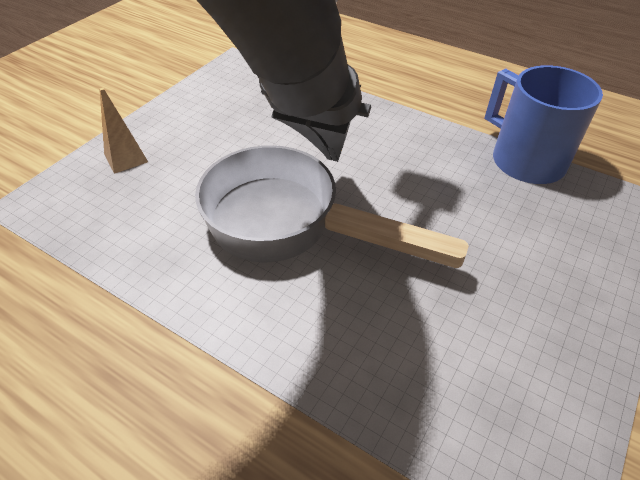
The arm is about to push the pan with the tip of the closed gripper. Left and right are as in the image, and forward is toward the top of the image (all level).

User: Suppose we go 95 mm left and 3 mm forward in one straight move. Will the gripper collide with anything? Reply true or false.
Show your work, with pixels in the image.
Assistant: Path of the gripper's tip: [335, 152] to [243, 149]
Height above the table: 33 mm to 33 mm
After 15 mm, a finger hits the pan at [307, 153].
Answer: true
